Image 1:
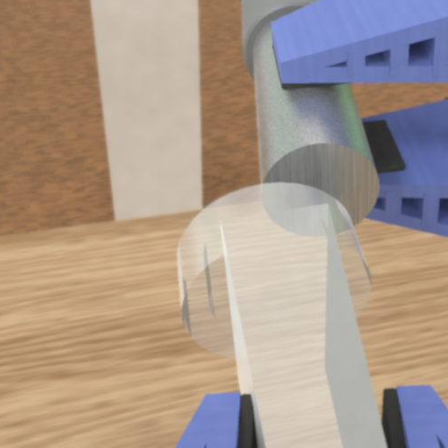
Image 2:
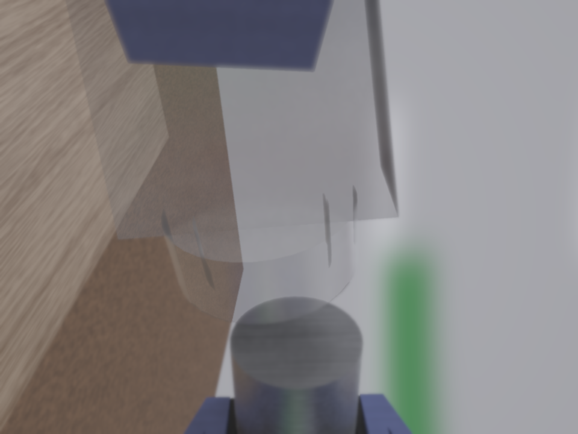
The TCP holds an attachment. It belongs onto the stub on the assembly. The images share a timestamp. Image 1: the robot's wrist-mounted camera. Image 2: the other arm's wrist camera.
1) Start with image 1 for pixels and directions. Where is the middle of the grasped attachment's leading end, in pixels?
(267, 247)

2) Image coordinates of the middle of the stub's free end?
(320, 192)

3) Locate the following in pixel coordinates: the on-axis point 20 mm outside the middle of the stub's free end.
(336, 282)

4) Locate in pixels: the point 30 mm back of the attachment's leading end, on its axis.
(306, 430)

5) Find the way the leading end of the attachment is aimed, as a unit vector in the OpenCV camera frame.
[-0.20, -0.61, 0.77]

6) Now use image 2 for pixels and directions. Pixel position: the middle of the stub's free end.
(296, 337)

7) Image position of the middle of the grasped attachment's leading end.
(268, 259)

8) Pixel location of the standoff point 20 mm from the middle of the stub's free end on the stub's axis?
(296, 212)

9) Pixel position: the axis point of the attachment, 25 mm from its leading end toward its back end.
(244, 101)

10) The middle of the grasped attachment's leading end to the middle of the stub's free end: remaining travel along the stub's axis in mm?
7 mm

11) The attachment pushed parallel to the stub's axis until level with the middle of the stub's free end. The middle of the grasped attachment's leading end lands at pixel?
(269, 297)

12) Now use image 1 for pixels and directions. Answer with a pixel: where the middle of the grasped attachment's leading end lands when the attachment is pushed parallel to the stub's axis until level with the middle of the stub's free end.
(264, 216)

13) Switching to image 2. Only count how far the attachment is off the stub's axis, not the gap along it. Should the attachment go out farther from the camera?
No

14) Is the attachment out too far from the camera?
Yes

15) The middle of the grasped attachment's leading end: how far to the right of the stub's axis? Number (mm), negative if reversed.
-4

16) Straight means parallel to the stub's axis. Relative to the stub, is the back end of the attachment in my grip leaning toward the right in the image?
No

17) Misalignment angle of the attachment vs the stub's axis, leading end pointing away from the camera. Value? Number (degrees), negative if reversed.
6

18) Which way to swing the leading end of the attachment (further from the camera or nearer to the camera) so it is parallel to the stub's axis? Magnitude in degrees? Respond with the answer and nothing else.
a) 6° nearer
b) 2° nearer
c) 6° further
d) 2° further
a

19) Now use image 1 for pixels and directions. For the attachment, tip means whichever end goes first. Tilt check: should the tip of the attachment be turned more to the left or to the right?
right

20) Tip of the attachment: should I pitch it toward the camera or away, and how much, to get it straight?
Away, 5°

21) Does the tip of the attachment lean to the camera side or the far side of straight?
It leans to the camera side, by 5°.
